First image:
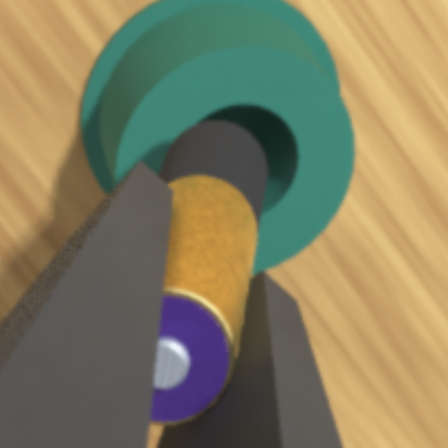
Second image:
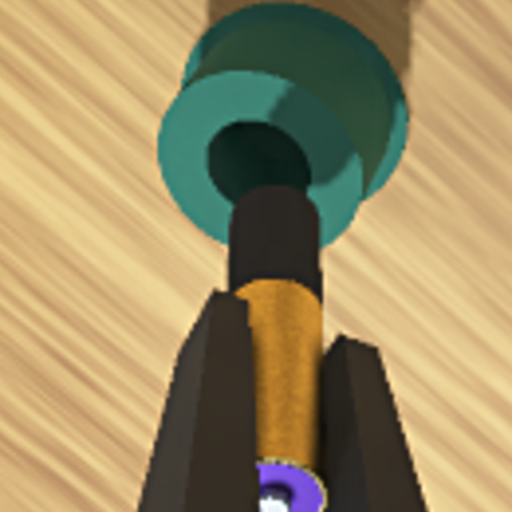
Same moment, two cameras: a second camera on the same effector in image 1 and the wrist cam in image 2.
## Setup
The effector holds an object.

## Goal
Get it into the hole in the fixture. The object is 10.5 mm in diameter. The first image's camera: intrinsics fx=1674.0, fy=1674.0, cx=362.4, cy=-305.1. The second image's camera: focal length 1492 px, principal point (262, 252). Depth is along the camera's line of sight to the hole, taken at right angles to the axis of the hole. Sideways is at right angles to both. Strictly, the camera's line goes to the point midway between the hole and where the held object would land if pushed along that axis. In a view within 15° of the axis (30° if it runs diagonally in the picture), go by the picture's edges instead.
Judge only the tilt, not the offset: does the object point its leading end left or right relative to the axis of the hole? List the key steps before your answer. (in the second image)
Leading end at (275, 220)
30 mm back along its center line: (272, 396)
If it were straight, that would be at (184, 379)
The difference has a component of 83.9 px right
At about 10.05 px/mm, that's 83.9 / 10.05 = 8.3 mm
Its tail end leans asin(8.3 / 30) = 16° that way, so its leading end points left
=> Left
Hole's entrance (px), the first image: (237, 163)
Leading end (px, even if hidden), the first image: (215, 170)
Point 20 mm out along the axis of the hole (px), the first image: (279, 252)
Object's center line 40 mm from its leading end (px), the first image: (170, 336)
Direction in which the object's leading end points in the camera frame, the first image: [0.00, -0.03, 1.00]
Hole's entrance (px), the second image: (258, 168)
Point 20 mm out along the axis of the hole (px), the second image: (201, 260)
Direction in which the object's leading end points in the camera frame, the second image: [0.02, -0.60, 0.80]
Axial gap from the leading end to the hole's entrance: 7.6 mm
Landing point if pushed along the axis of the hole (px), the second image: (294, 186)
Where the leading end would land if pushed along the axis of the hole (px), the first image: (202, 140)
